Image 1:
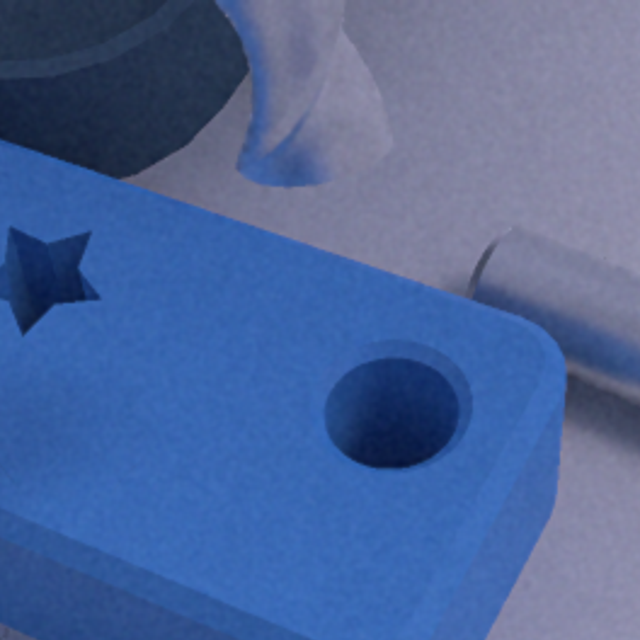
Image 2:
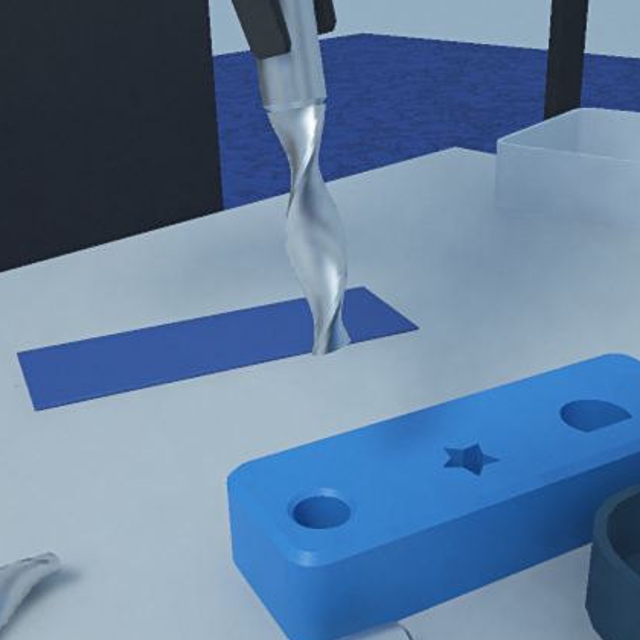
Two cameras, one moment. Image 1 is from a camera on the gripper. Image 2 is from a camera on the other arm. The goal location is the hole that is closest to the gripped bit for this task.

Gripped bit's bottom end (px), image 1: [314, 153]
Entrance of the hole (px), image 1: [390, 405]
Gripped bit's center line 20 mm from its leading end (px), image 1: [274, 14]
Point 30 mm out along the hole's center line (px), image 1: [381, 195]
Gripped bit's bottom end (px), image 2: [331, 347]
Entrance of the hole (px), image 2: [321, 507]
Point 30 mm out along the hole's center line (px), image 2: [317, 380]
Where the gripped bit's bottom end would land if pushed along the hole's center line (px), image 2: [335, 496]
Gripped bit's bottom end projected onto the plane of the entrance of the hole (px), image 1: [336, 406]
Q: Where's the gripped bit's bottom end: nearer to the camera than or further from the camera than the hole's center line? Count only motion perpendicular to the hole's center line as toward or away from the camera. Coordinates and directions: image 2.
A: Further
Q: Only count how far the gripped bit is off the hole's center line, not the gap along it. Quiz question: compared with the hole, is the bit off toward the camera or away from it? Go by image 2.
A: Away from it
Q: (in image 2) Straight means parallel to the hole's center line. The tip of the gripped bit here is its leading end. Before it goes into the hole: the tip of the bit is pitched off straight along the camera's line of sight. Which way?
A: Toward the lens
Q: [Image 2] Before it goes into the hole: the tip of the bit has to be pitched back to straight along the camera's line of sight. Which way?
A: Away from the lens
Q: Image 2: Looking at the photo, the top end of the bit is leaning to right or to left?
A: left
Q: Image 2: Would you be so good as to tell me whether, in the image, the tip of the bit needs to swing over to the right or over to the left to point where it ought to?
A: It needs to swing 7° over to the left.
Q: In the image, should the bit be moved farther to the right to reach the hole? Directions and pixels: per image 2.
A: No
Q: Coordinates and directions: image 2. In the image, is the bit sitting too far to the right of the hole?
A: Yes
